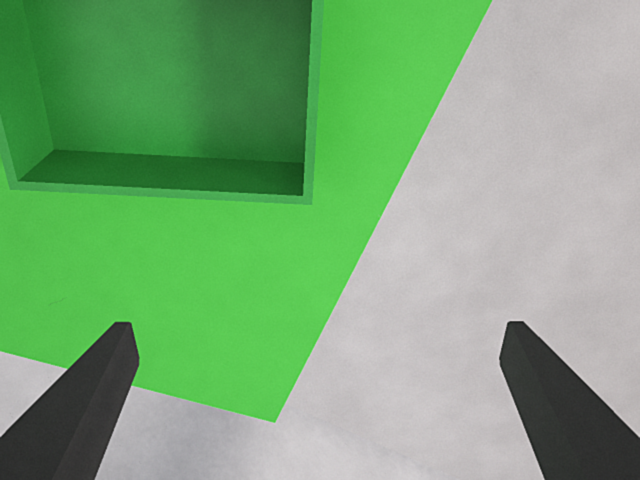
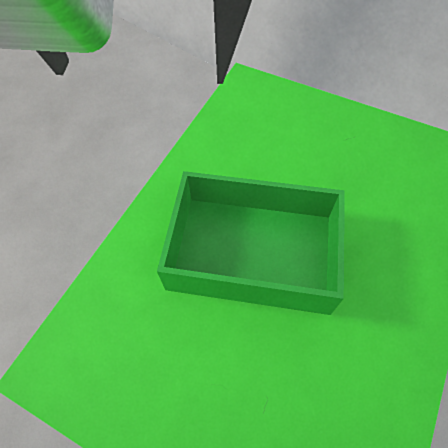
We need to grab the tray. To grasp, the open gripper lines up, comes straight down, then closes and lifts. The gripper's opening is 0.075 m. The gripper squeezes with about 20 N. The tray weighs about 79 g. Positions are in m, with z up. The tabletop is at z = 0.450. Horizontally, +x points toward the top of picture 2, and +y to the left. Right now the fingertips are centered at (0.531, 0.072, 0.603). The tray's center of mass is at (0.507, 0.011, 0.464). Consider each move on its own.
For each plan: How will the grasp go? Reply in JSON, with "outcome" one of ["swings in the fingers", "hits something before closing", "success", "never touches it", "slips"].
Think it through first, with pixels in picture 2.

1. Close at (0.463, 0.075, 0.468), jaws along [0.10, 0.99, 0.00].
Open fingertips: (114, 292) and (219, 302)
Their height above the table: 0.018 m
Way in: clear.
Between the pads: nothing. They close 0.003 m to the side of it.
Answer: {"outcome": "never touches it"}

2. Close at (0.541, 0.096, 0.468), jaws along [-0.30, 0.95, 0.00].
Open fingertips: (101, 216) and (192, 192)
Their height above the table: 0.018 m
Way in: a finger hits the tray at (188, 173).
Answer: {"outcome": "hits something before closing"}

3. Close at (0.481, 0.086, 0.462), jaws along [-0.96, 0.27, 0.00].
Open fingertips: (135, 325) and (170, 233)
Their height above the table: 0.012 m
Way in: a finger hits the tray at (170, 218).
Answer: {"outcome": "hits something before closing"}
